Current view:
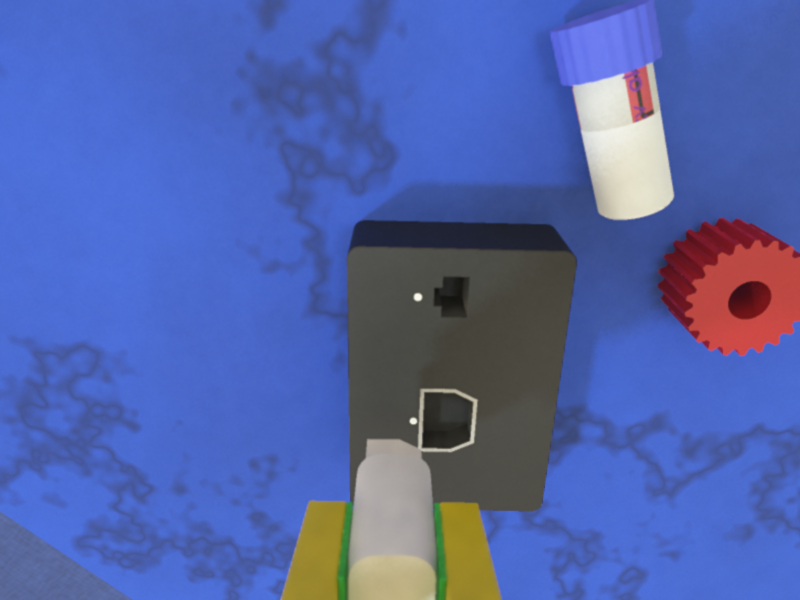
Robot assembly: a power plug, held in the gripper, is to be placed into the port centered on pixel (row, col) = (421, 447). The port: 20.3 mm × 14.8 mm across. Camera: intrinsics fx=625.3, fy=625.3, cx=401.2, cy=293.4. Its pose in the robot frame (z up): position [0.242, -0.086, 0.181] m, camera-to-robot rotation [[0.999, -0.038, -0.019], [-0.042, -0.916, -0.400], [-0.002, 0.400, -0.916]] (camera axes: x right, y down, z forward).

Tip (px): [393, 471]
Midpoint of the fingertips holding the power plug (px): [392, 541]
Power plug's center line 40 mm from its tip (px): [392, 584]
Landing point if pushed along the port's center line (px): [394, 423]
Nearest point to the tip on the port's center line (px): [452, 468]
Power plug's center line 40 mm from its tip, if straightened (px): [391, 596]
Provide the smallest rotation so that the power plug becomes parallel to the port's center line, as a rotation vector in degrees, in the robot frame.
[5, 0, 0]
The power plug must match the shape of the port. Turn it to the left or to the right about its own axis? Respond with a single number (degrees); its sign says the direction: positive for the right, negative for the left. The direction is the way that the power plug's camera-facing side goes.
0
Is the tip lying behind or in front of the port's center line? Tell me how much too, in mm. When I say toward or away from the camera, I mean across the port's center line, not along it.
Behind, 0.1 mm
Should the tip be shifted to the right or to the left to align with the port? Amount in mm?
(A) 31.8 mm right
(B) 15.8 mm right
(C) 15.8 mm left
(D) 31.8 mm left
B
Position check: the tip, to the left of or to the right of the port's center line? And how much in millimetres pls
Left, 15.8 mm
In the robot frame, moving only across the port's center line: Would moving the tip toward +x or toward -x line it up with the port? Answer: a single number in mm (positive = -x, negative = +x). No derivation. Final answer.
-15.8
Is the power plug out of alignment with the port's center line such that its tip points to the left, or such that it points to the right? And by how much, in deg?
0 degrees
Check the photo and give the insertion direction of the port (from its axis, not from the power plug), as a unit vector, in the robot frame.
[0.00, 0.00, -1.00]
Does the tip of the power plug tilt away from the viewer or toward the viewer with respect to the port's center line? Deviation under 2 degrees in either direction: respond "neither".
Away
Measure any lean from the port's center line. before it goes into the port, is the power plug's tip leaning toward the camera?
no
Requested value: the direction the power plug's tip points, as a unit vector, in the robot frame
[-0.01, -0.08, -1.00]
